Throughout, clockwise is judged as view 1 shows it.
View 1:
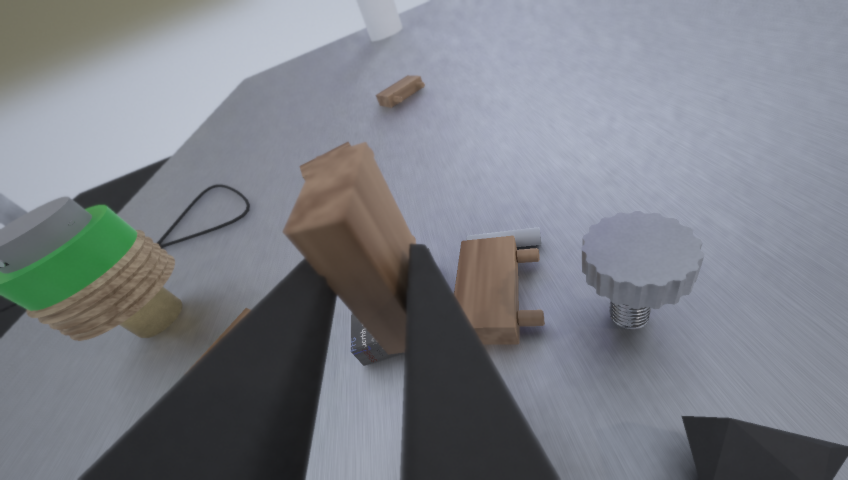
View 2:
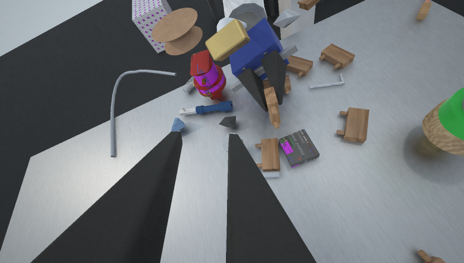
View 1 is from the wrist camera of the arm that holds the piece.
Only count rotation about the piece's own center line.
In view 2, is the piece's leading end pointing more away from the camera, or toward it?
toward
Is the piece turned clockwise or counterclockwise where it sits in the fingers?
counterclockwise
